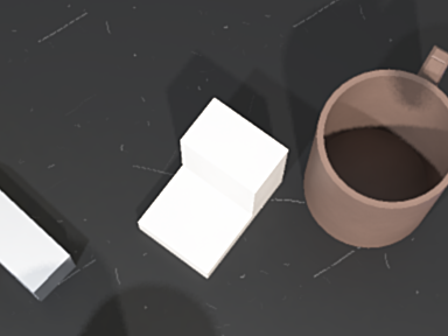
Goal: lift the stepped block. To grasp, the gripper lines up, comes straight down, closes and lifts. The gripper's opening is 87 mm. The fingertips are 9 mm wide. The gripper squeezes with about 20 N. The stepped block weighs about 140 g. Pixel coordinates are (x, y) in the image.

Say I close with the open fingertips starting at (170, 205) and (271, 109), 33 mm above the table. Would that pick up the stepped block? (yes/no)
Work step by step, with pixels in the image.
Way in: clear.
The fingers overlap it by 32 mm from their tips.
Width at the pads: 33 mm
Once gripped, the pads press on it about 10° from head-on.
Weight: about 140 g
Center of mass: (223, 177), 12 mm horizontally from the middle of where it's gripped
The pads can hold that.
Answer: yes
